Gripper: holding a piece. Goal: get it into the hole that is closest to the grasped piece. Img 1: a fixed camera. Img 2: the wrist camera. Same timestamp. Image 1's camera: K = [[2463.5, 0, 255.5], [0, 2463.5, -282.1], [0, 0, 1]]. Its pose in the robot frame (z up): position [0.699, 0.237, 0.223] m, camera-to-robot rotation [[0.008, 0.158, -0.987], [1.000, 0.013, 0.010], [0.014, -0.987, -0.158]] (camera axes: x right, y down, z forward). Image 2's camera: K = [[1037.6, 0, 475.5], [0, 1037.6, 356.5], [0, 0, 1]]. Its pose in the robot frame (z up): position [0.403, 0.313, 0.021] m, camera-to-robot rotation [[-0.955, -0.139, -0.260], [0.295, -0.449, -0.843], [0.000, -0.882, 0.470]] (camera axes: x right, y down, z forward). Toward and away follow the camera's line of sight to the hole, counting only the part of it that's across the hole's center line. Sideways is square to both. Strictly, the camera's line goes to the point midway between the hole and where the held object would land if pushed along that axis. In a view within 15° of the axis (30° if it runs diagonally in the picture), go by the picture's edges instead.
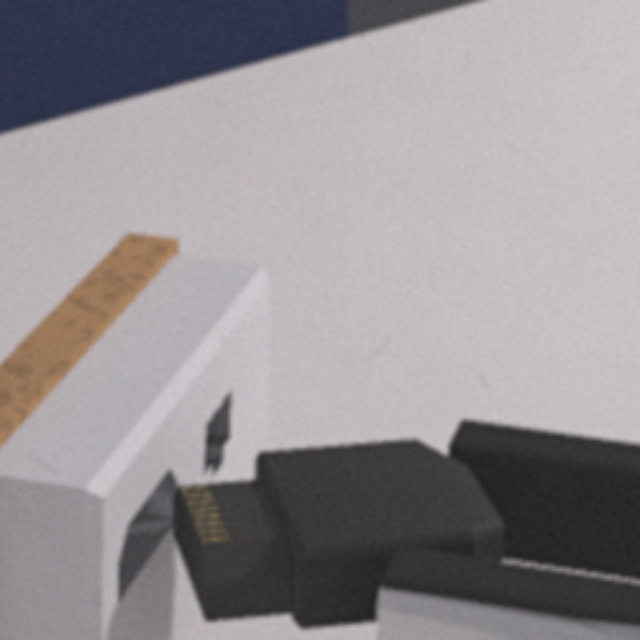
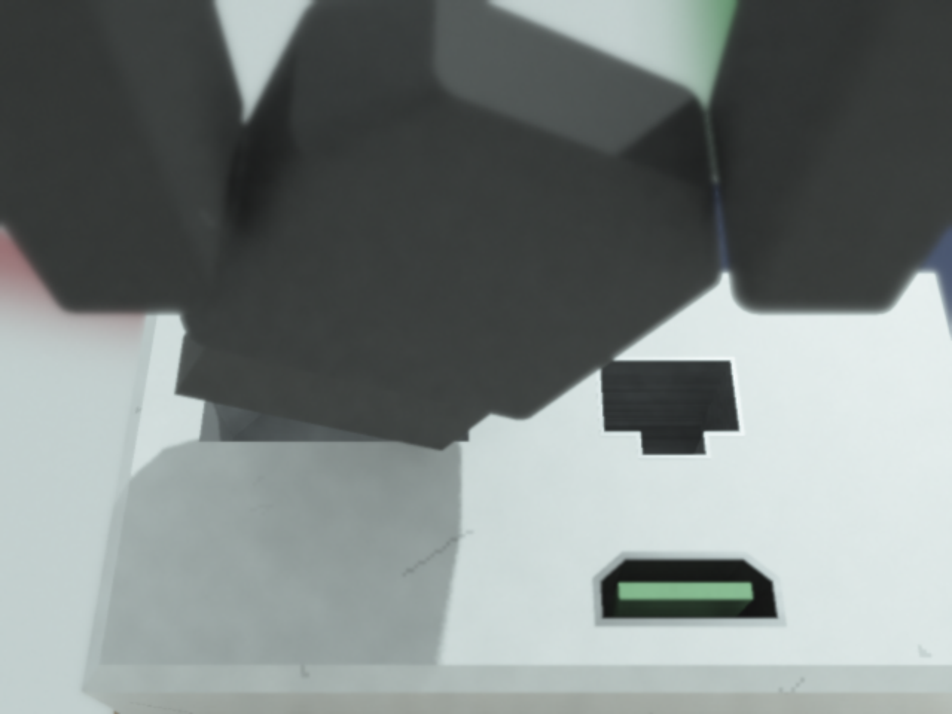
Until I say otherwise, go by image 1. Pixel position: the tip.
[187, 545]
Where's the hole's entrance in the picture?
[148, 527]
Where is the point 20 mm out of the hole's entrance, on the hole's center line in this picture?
[292, 550]
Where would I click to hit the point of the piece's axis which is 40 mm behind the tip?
[476, 519]
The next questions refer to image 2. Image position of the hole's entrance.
[337, 395]
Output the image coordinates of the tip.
[318, 379]
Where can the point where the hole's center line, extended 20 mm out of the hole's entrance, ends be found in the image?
[305, 279]
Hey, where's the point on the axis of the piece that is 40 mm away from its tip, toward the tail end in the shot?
[572, 100]
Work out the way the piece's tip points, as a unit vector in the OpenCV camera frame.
[-0.48, 0.41, 0.77]
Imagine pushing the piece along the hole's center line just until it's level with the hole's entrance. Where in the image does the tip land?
[326, 407]
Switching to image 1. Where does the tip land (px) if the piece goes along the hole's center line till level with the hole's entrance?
[146, 539]
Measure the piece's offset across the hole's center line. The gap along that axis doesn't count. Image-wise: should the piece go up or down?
Up
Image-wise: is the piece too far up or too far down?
Too far down
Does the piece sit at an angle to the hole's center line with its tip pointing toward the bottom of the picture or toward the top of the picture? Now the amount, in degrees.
down, 13°
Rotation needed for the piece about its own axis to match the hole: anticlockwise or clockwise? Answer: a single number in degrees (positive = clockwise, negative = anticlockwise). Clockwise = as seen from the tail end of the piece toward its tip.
0
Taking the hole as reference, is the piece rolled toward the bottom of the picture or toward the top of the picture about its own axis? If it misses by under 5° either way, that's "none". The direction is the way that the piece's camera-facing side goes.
none
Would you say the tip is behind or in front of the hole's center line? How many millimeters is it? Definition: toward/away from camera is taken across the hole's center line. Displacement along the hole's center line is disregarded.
in front, 0.2 mm
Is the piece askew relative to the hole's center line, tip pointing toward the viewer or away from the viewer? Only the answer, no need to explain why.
toward
